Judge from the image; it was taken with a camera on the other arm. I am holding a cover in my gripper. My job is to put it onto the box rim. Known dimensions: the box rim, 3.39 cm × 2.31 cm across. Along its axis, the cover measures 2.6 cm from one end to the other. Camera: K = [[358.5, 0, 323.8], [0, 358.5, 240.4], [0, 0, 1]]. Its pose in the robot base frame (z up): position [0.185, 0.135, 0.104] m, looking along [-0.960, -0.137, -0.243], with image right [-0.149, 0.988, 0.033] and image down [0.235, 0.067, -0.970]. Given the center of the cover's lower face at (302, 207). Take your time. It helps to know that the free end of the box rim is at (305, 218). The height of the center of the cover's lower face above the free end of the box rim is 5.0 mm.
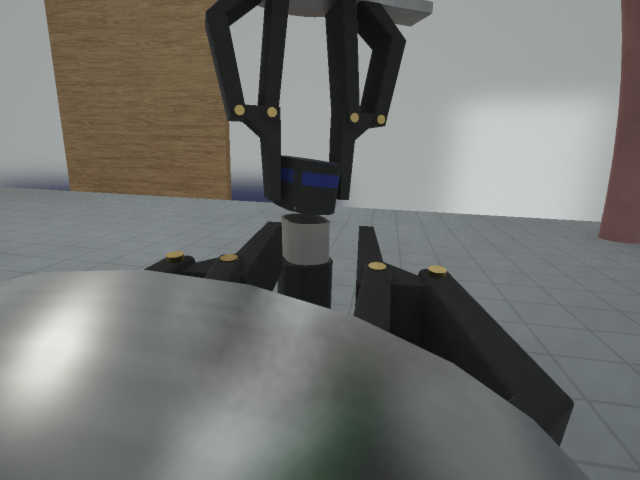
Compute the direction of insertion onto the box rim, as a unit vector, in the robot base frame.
[0.00, 0.00, -1.00]
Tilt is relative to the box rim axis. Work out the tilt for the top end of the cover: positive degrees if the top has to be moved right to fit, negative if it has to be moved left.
-6°
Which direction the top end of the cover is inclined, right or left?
It is inclined to the right.
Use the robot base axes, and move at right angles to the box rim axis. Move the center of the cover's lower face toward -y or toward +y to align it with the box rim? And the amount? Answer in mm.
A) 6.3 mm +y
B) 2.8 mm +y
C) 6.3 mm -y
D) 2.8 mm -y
B
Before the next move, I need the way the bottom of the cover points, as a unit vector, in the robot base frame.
[0.01, -0.10, -0.99]
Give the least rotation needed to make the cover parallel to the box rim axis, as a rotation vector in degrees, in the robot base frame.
[6, 1, 0]
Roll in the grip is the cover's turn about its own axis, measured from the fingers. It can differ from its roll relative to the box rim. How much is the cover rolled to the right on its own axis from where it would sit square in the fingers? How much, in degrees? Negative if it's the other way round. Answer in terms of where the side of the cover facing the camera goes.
13
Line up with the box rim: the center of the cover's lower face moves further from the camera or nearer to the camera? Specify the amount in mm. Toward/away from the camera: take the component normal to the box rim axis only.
Unclear from this view: somewhere between 14.0 mm nearer and 1.0 mm nearer. A closer look or another angle would help.
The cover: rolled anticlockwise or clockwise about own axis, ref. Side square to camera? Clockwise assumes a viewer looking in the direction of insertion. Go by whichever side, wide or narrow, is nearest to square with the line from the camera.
anticlockwise
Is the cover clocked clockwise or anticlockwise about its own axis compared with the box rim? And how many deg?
anticlockwise, 13°
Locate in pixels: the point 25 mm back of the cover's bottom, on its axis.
(308, 161)
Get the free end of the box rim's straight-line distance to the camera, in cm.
19.4 cm
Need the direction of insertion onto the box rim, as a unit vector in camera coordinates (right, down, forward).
[-0.03, 0.97, 0.24]
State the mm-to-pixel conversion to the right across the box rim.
1.9
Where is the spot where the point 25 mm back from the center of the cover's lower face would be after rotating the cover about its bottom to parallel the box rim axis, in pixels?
(303, 161)
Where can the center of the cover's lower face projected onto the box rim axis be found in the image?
(305, 209)
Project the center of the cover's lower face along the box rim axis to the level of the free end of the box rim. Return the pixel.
(302, 216)
